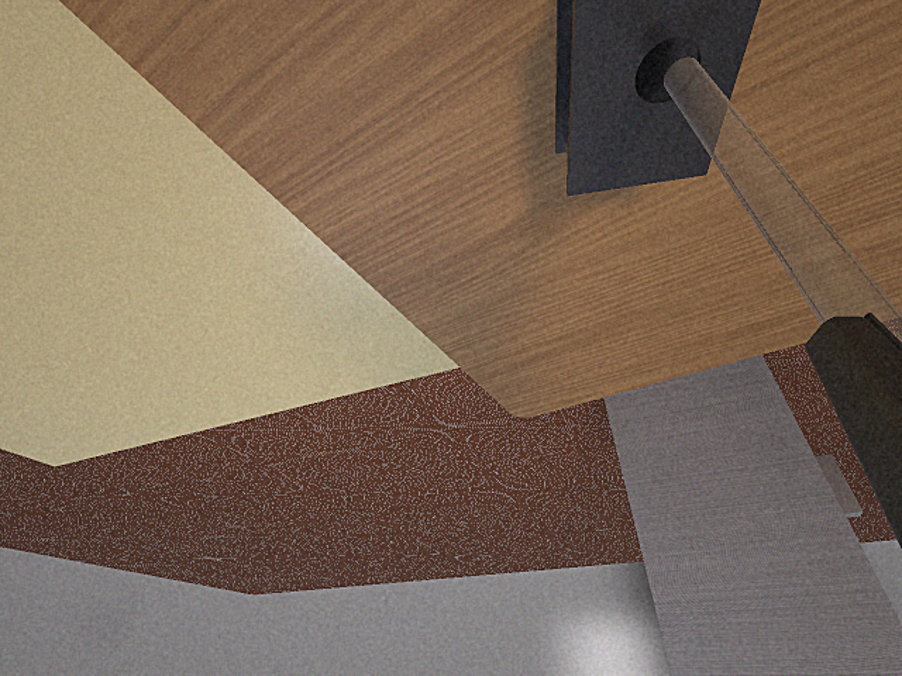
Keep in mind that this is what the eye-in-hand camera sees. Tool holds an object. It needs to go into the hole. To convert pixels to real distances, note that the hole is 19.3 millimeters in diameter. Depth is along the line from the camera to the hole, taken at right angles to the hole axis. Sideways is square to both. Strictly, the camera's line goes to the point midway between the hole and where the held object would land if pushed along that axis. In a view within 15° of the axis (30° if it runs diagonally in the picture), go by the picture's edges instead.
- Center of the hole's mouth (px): [667, 71]
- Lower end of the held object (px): [681, 75]
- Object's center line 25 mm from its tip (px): [713, 119]
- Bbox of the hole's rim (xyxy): [634, 36, 700, 103]
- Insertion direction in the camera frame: [-0.01, -0.80, 0.60]
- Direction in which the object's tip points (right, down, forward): [-0.02, -0.80, 0.60]
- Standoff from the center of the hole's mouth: 12.3 mm
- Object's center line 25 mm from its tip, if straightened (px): [712, 119]
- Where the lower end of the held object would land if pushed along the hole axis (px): [668, 57]

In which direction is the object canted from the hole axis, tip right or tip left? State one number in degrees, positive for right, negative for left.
-0.4

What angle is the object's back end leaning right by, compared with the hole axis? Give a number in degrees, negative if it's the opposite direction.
0.4

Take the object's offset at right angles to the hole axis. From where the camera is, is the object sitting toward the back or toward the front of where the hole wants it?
front

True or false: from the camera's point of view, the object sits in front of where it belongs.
True
